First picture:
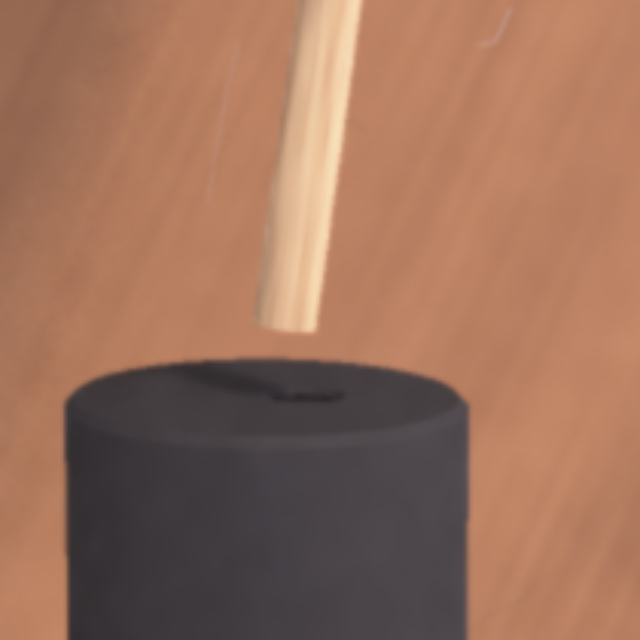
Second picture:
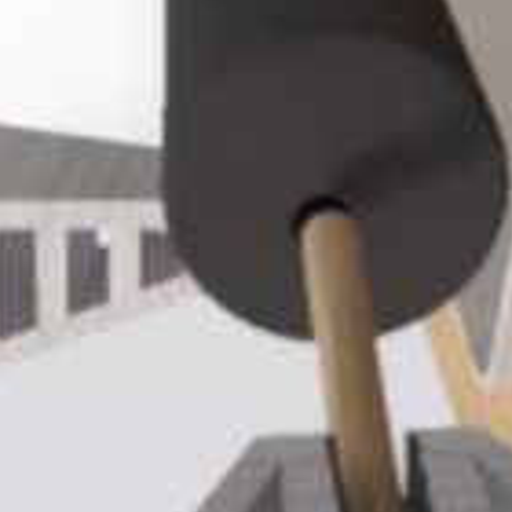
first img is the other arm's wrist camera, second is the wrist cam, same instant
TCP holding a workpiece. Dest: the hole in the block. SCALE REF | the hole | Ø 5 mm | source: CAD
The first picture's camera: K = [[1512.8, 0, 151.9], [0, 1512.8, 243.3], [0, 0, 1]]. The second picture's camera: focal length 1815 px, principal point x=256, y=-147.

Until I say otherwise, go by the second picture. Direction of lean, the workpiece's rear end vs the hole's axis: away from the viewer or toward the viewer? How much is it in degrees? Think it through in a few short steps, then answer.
Leading end at x=330, y=236
20 mm back along its center line: x=355, y=403
If it were straight, that would be at x=355, y=371
The difference has a component of 33.7 px away from the viewer
At about 12.32 px/mm, that's 33.7 / 12.32 = 2.7 mm
Its rear end leans asin(2.7 / 20) = 8° that way, so its leading end points toward the viewer
So: away, 8 deg
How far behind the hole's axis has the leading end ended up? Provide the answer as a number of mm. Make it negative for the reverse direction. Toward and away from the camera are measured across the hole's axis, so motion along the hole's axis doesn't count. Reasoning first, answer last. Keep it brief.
The second picture: leading end at x=330, y=236, hole at x=324, y=223
The first picture: leading end at x=284, y=326, hole at x=304, y=394
Let g be the gap along the axis, d the offset away from the second picture's camera, and s the offset to the right in the second picture
s ≈ 0.3 mm
In the second picture it looks 1.1 mm out along the axis: 0.47 g + 0.88 d = 1.1
In the first picture it looks 4.9 mm out along the axis: 0.98 g + 0.06 d + 0.19 s = 4.9
Solving: g = 5.0 mm, d = -1.4 mm
So: -1.4
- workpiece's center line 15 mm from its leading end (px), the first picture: x=312, y=120
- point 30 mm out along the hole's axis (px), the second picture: x=360, y=430
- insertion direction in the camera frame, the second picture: [-0.05, -0.28, 0.96]
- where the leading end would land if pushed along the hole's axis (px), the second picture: x=325, y=207
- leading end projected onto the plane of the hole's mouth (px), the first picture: x=284, y=394
